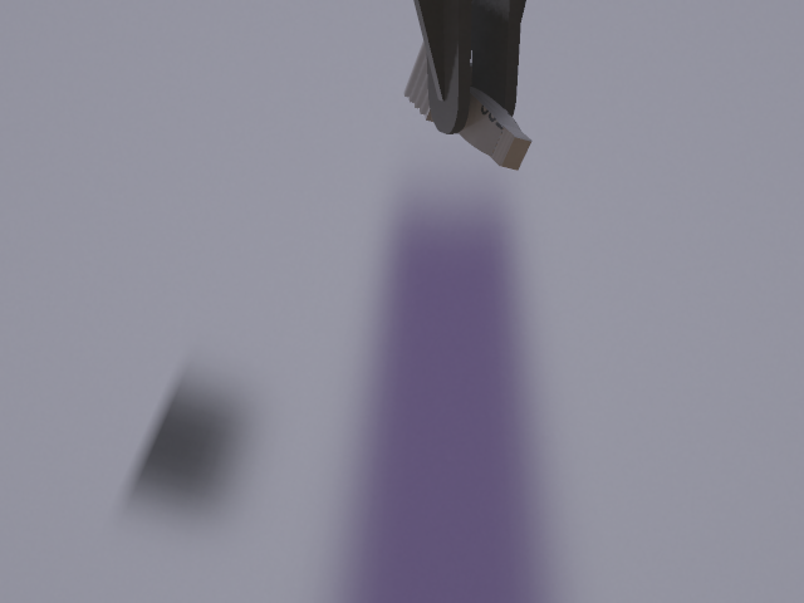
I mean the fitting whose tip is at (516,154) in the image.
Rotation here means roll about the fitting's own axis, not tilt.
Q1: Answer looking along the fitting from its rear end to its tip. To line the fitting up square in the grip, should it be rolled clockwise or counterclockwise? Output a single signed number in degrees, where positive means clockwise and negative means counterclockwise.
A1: 19
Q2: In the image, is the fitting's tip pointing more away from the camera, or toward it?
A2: toward
